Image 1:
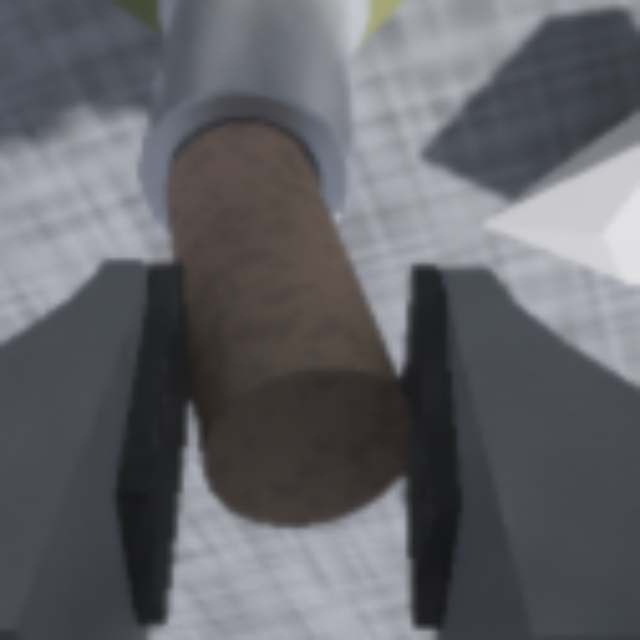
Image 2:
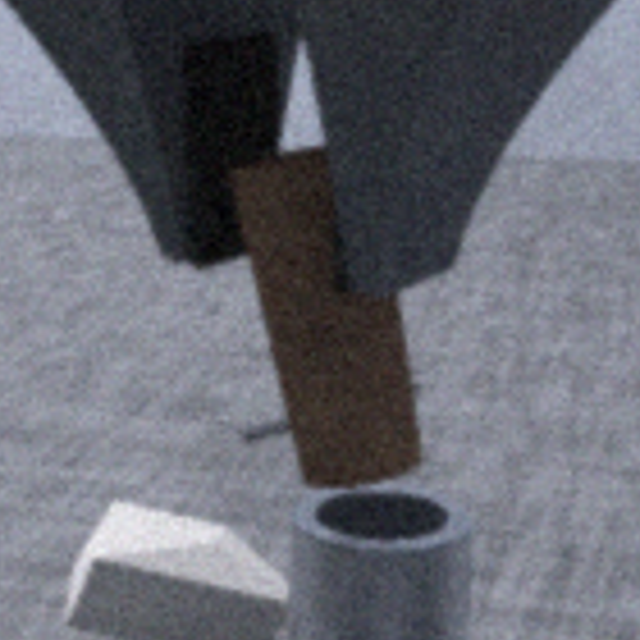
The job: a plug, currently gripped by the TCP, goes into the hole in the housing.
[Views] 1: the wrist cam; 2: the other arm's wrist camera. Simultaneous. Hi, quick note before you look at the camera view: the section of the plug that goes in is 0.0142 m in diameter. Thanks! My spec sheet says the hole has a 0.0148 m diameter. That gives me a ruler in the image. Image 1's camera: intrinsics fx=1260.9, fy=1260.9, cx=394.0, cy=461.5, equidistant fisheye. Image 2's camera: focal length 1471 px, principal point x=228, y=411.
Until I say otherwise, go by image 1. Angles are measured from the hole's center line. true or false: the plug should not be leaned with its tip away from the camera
true
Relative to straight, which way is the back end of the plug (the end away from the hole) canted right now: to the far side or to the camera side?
Camera side
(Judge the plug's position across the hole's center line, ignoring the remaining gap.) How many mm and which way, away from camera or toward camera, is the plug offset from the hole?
4.0 mm toward the camera.
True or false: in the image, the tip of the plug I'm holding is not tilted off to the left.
False
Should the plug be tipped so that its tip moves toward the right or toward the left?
Its tip should move toward the right.
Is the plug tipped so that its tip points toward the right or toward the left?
Its tip points toward the left.
